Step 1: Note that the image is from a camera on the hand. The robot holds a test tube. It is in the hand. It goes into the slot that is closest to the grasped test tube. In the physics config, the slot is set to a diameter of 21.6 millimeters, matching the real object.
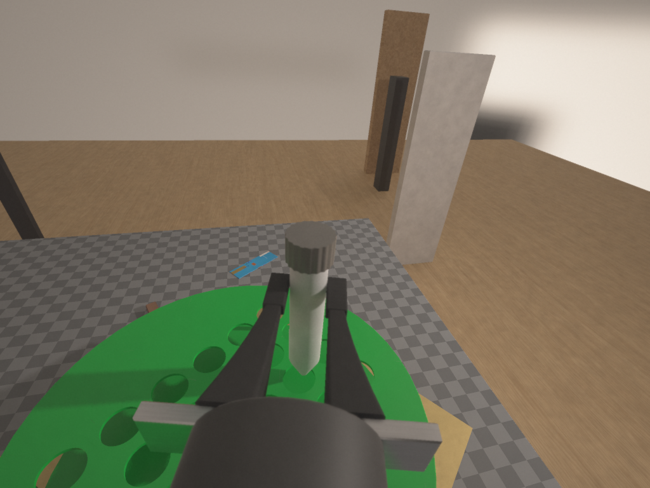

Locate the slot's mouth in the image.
(299, 378)

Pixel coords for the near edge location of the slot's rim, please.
(298, 393)

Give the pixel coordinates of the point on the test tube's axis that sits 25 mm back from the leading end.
(304, 348)

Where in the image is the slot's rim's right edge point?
(315, 378)

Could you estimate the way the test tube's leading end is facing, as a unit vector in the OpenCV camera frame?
[-0.07, 0.83, 0.56]

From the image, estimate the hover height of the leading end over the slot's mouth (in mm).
2.3

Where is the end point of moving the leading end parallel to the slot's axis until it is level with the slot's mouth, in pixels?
(303, 374)

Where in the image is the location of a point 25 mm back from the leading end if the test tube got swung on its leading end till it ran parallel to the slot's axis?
(304, 347)

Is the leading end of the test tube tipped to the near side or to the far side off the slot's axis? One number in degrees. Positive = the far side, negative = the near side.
1

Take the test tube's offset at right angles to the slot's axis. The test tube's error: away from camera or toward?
Away from the camera.

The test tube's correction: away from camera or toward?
Toward the camera.

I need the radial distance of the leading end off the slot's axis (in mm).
4.1
